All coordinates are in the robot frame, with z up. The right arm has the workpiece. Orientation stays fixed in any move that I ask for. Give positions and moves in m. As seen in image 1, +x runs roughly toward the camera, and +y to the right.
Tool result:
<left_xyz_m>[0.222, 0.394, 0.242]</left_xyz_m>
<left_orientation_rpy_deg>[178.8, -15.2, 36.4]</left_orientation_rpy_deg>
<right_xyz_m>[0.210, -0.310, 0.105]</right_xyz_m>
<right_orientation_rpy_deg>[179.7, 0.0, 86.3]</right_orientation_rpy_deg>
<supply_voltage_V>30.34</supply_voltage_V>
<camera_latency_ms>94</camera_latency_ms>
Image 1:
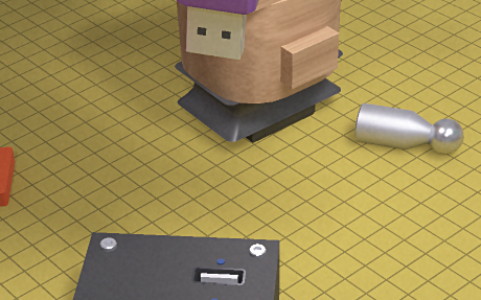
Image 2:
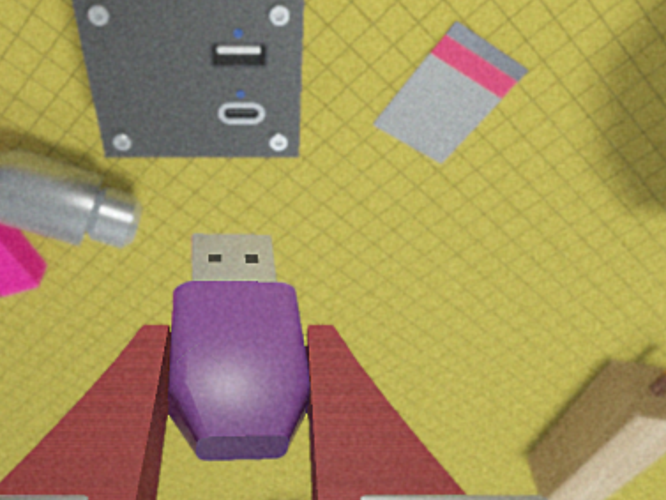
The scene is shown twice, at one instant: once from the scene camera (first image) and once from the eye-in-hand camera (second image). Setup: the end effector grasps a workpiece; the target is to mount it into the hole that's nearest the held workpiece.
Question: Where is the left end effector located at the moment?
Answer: [0.222, 0.394, 0.242]

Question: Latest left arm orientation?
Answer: [178.8, -15.2, 36.4]

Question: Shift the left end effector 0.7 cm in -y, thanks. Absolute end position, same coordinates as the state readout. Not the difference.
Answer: [0.222, 0.387, 0.242]

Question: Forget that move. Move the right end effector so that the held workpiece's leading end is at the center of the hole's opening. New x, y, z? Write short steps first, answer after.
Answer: Now at [0.210, -0.310, 0.105]
Move by [0.000, -0.001, -0.066]
x: 0.210 + 0.000 = 0.210
y: -0.310 - 0.001 = -0.311
z: 0.105 - 0.066 = 0.039
Answer: [0.210, -0.311, 0.039]
